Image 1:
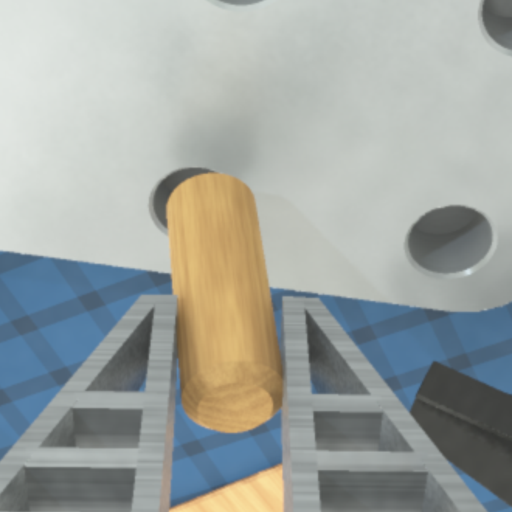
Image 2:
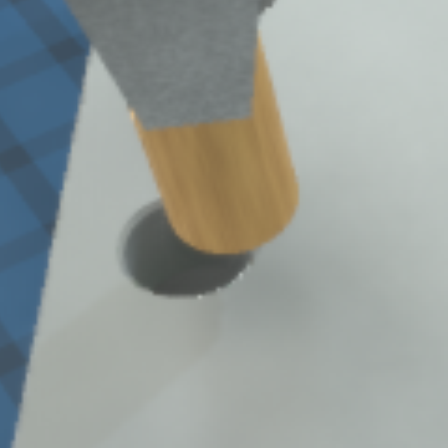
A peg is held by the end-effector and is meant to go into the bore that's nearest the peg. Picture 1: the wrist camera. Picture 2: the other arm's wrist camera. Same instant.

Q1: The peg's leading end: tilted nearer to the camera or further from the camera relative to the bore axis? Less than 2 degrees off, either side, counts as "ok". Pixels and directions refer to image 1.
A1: nearer
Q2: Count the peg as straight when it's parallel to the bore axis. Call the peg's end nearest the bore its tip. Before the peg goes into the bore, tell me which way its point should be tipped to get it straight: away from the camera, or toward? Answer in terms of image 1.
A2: Away
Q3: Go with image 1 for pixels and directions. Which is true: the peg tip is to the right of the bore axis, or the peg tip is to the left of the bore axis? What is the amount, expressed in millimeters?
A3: 1.7 mm right
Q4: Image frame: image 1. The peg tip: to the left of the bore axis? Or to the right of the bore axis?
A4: right
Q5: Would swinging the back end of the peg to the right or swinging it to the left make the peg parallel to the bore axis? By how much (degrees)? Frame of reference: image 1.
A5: 6 degrees left
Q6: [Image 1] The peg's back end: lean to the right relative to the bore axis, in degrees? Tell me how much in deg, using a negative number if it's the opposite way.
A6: 6
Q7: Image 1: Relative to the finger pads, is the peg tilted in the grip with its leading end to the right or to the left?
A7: left
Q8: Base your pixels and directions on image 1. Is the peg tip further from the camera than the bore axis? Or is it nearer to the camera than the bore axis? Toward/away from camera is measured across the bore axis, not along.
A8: nearer
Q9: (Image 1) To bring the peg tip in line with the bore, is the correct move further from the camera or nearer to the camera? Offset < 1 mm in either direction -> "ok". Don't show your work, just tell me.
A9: further
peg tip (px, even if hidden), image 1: x=210, y=200
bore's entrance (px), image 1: x=196, y=206
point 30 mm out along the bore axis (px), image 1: x=187, y=361
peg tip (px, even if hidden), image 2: x=236, y=211
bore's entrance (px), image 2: x=188, y=243
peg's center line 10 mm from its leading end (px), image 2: x=213, y=136
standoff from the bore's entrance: 5.3 mm
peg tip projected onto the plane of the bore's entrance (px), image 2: x=244, y=252
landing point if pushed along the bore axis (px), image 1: x=211, y=176
